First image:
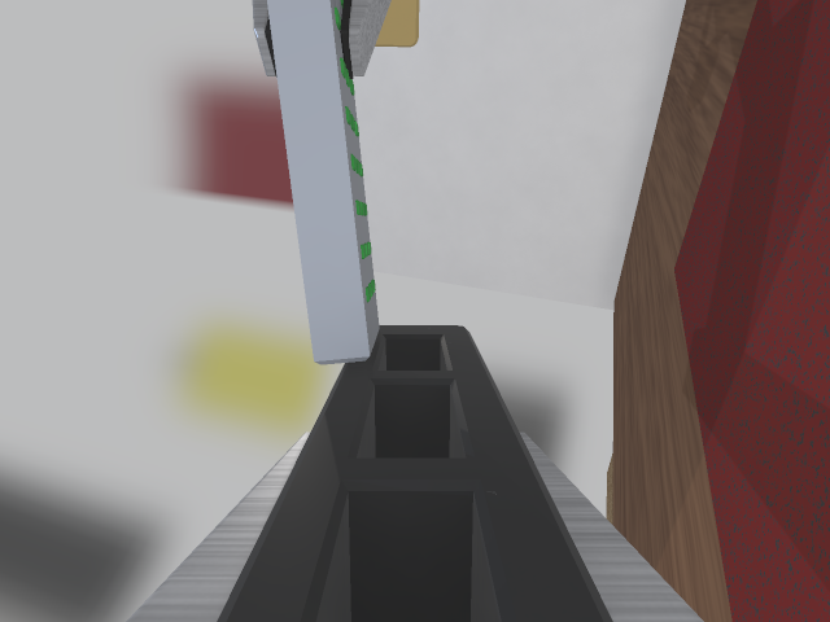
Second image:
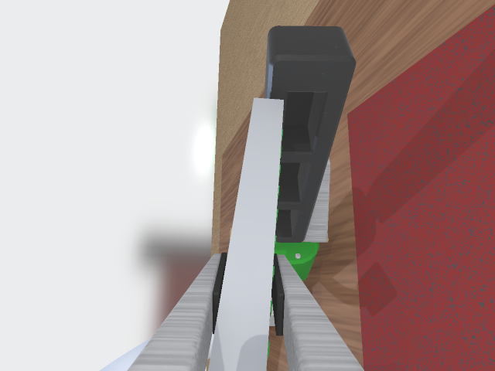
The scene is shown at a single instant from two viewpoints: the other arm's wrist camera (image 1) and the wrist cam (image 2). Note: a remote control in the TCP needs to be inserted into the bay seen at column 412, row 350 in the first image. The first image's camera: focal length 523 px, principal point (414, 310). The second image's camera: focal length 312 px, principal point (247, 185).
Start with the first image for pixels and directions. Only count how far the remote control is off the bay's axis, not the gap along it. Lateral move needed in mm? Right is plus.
19 mm
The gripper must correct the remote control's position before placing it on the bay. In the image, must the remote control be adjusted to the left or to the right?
To the right
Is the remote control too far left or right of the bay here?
left
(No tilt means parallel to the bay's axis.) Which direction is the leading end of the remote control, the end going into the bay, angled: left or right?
right
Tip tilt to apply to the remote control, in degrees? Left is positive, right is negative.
+5.3°
